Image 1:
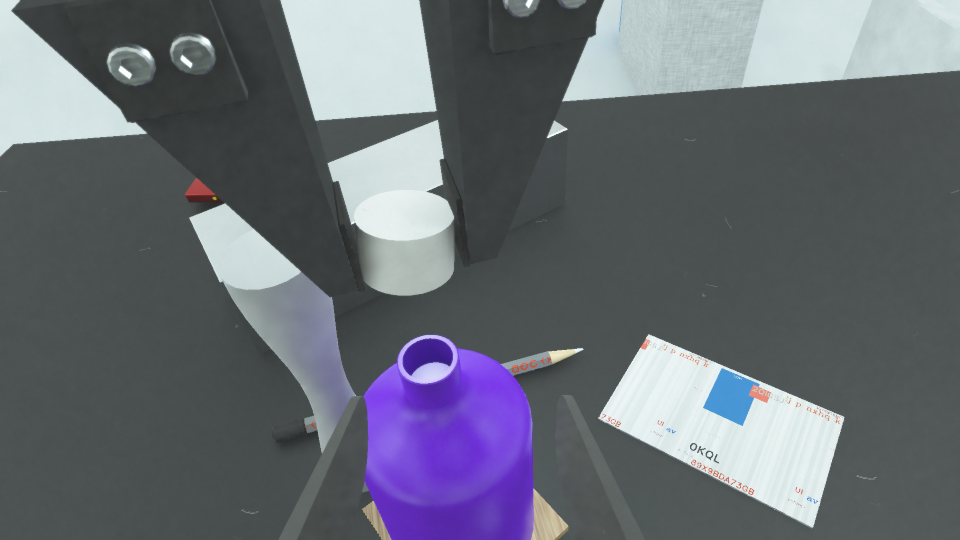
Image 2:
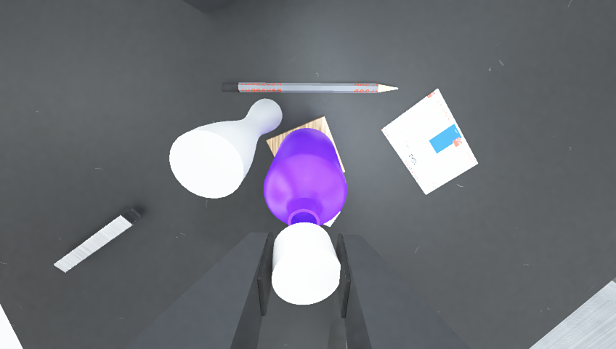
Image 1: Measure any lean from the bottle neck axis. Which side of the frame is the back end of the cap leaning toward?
Right

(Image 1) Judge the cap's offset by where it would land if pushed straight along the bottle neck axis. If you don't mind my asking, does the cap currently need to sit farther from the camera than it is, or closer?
closer

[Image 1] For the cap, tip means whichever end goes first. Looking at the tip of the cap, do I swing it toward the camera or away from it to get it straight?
Away

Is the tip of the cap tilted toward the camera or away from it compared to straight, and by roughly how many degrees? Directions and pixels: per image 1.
Toward the camera, 7°
